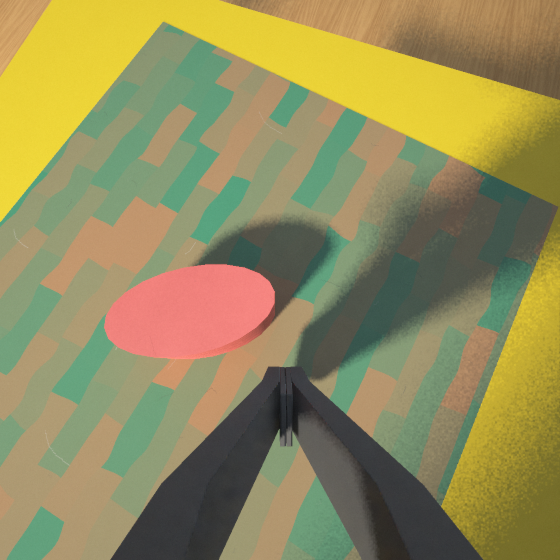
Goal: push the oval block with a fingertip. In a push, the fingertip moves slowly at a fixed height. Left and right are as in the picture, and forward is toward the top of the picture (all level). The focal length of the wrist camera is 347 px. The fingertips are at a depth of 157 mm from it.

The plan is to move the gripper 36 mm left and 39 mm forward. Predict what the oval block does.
It slides, and turns counterclockwise by about 35° (seen from above).

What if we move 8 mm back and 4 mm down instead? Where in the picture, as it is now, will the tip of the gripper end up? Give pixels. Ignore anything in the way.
[284, 406]

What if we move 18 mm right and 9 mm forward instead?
[324, 367]

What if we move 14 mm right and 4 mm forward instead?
[315, 378]
